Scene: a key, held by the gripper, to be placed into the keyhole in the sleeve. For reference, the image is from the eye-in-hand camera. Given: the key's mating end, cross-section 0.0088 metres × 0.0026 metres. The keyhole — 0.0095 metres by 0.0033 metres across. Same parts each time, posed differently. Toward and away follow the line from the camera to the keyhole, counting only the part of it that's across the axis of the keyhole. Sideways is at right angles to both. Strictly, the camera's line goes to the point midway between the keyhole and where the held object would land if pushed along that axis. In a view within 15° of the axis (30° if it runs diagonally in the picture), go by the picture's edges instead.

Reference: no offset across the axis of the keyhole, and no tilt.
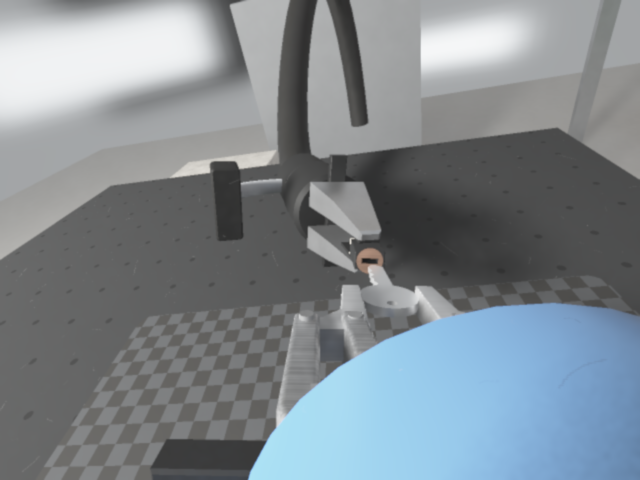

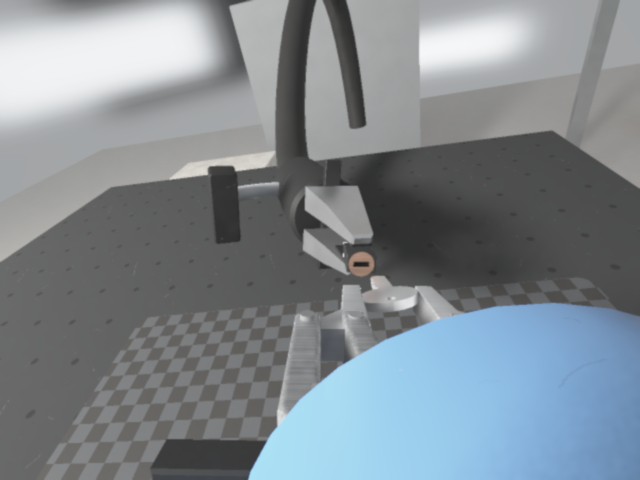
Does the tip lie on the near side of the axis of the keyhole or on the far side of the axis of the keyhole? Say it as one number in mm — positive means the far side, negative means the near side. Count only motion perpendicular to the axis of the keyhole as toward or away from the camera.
4.3

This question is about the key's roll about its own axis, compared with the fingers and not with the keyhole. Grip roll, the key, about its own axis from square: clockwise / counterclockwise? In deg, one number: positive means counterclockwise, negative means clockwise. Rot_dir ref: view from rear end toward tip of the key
11

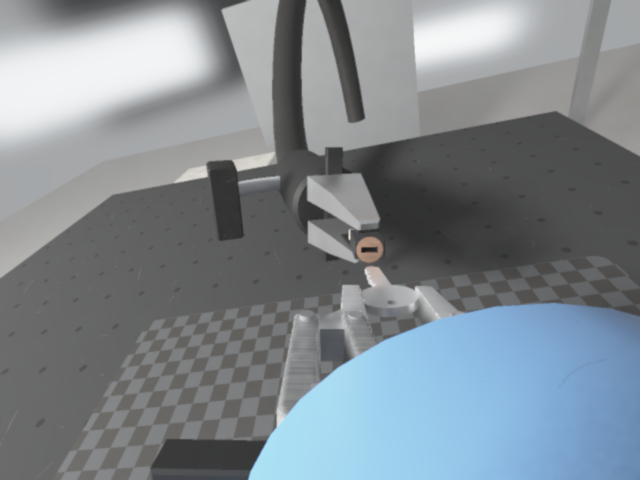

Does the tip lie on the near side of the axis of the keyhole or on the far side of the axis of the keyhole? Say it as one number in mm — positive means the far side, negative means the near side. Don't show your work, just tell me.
5.9

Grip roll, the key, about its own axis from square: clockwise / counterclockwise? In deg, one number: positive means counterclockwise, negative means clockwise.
6

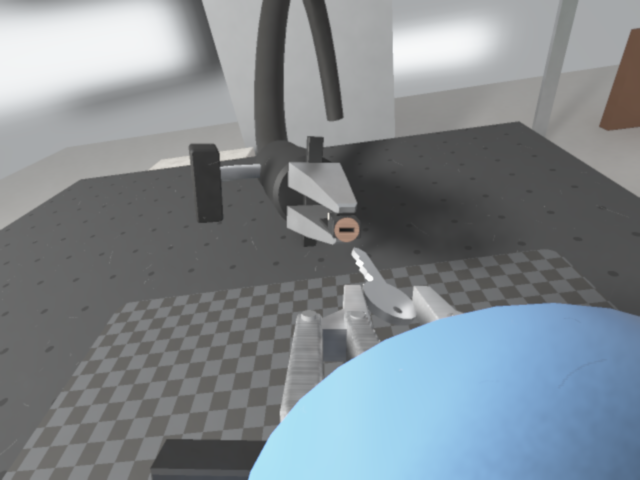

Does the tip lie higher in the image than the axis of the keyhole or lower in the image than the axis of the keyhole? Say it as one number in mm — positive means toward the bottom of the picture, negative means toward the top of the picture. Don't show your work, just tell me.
4.3

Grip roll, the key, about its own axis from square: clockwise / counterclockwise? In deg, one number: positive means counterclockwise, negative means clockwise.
-21

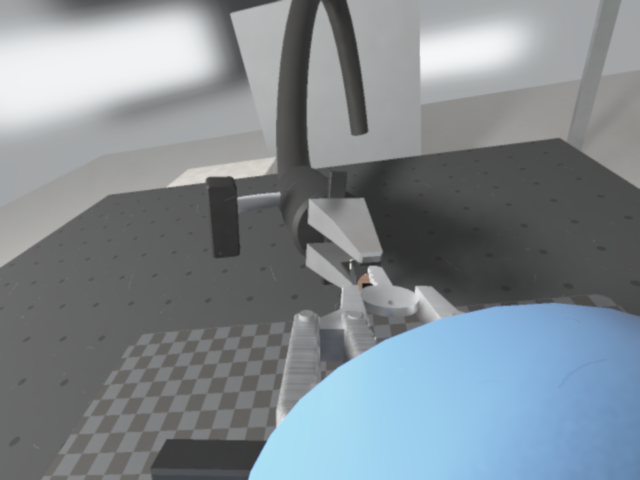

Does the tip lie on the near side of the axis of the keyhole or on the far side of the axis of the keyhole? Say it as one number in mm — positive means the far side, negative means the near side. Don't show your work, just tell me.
-8.9

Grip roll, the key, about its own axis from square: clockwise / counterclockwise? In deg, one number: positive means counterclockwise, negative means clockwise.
0

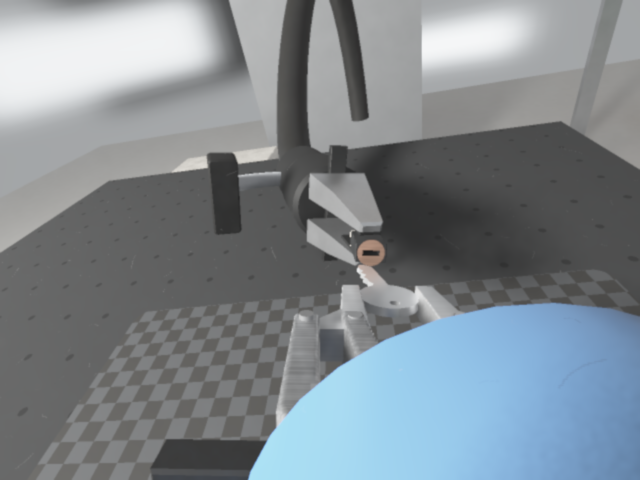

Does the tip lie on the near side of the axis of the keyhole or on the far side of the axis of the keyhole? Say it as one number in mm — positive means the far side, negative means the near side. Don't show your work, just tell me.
2.8

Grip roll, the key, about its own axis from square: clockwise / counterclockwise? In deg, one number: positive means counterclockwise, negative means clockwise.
0

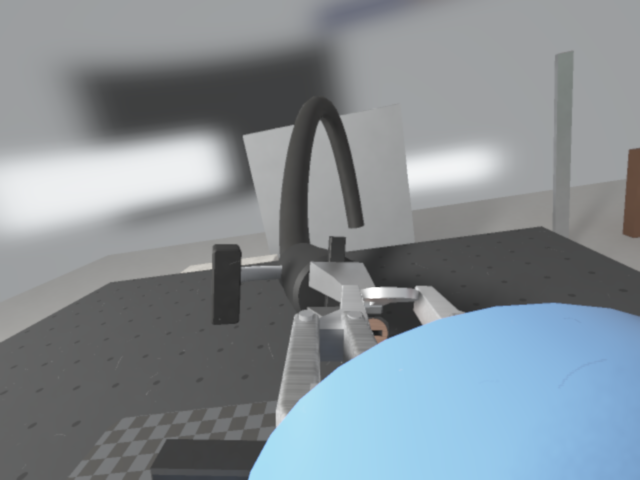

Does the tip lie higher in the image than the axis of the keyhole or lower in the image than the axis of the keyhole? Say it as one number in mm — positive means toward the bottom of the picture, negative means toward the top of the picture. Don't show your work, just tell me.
-15.7

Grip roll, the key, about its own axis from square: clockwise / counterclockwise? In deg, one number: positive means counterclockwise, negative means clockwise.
0

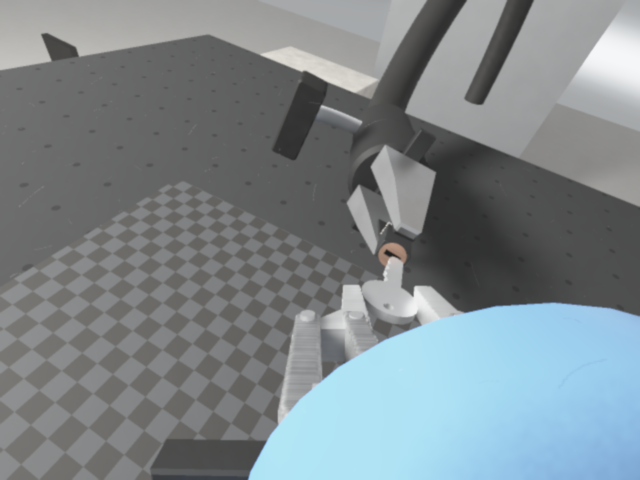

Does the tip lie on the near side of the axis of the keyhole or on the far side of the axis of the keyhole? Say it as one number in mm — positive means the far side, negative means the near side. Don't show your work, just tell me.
-1.2

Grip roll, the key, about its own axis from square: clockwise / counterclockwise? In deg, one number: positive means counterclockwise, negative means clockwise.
-14
